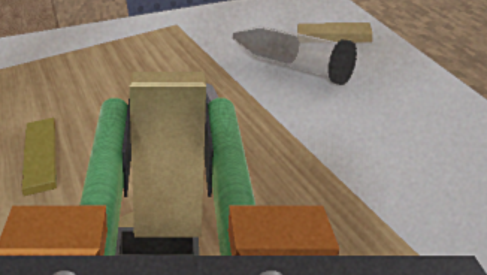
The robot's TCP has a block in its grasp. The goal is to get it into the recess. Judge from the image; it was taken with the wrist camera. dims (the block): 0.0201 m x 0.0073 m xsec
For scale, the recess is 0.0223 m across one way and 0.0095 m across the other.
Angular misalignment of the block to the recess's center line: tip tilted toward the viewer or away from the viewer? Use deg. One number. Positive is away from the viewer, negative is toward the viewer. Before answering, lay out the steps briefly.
If it were straight, the block would be seen about 46° from end-on
It's seen about 46° from end-on
Its rear end leans 46 - 46 = 0°
Final answer: 0

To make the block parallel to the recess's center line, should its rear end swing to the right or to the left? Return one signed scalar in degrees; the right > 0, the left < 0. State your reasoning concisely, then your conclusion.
Tip at (167, 229)
50 mm back along its center line: (167, 86)
If it were straight, that would be at (167, 86)
The difference has a component of 0.1 px to the left
At about 3.71 px/mm, that's 0.1 / 3.71 = 0.0 mm
Its rear end leans asin(0.0 / 50) = 0° that way
Final answer: 0

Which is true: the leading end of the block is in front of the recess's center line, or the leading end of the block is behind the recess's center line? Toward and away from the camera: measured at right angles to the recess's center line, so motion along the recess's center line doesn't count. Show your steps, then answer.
Tip at (167, 229), recess at (156, 242)
Gap along the axis ≈ 3.3 mm
Pushed straight in, it lands at (167, 237)
Its miss has a component of 4.7 px away from the viewer
Scale that way ≈ 2.51 px/mm
Offset = 4.7 / 2.51 = 1.9 mm
Final answer: Behind
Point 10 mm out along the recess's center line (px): (156, 217)
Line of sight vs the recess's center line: 44 deg
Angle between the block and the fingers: 90 deg
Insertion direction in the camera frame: [0.00, 0.92, 0.39]
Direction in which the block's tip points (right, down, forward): [0.00, 0.92, 0.39]
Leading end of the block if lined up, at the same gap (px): (156, 234)
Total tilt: 0 deg
